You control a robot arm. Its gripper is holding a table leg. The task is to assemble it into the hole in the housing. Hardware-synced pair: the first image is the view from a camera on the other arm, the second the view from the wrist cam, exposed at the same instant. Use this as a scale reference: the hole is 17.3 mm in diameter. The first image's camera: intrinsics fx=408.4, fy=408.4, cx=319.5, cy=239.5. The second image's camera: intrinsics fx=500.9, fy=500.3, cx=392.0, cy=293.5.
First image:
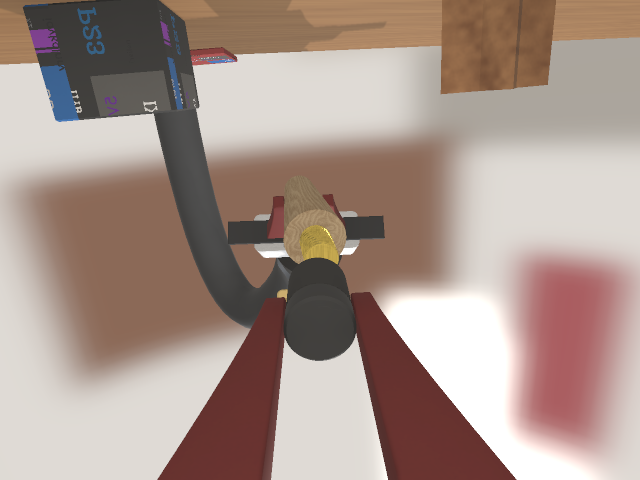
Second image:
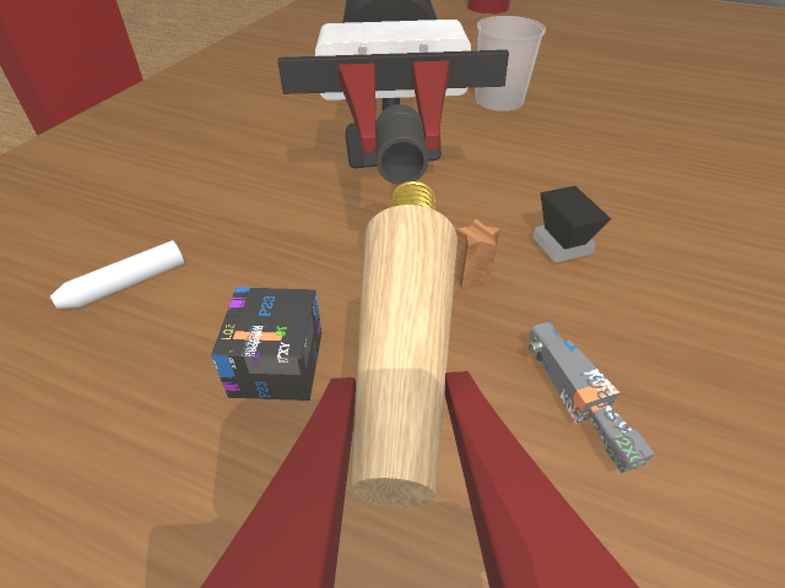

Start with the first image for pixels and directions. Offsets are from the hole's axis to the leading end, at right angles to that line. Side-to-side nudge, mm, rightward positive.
-3 mm
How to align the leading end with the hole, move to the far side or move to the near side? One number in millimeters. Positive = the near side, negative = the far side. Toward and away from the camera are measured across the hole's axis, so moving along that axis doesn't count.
1
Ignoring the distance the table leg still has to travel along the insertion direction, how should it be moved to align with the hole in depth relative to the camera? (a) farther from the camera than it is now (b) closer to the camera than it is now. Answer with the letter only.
b
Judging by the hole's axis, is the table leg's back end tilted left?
Yes
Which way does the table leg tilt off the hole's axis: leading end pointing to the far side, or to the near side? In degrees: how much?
8° to the far side
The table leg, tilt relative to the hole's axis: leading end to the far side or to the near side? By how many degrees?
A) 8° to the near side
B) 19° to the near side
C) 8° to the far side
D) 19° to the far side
C
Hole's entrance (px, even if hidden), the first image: (317, 284)
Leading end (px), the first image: (322, 259)
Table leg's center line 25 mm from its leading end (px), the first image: (314, 237)
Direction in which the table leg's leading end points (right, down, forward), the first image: [0.14, 0.40, -0.90]
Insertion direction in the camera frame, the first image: [0.03, 0.29, -0.96]
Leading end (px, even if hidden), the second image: (413, 197)
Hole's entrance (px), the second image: (402, 162)
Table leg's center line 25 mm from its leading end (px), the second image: (410, 246)
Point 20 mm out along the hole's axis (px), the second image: (405, 187)
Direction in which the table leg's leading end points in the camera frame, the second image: [0.07, -0.76, 0.64]
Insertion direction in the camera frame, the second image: [-0.03, -0.67, 0.74]
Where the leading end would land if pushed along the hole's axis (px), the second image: (409, 159)
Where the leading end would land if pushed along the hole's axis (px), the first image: (324, 287)
